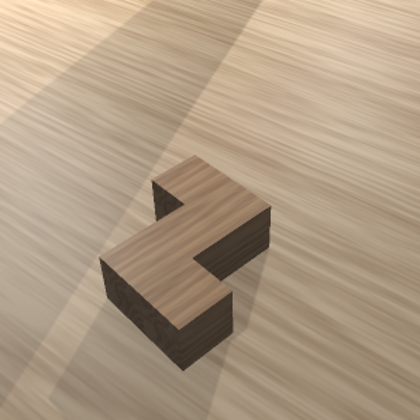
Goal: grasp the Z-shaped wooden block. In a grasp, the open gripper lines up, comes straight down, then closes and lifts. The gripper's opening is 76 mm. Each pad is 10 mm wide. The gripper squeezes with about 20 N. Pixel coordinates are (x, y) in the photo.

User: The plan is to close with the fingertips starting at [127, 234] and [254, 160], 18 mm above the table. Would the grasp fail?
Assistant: No
